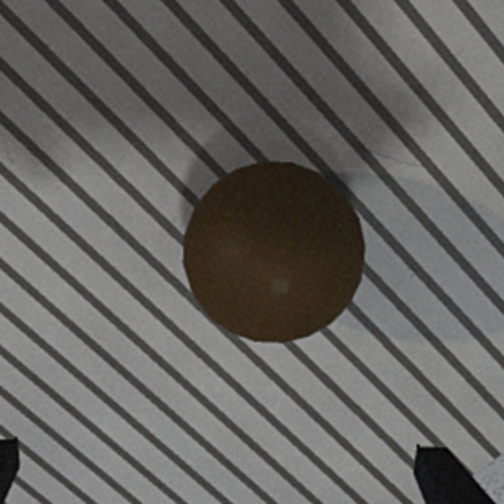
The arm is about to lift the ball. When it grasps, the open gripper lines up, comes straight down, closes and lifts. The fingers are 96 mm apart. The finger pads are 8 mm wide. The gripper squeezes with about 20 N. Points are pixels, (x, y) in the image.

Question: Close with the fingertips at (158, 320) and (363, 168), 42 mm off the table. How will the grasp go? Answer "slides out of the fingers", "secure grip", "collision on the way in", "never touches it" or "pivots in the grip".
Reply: secure grip
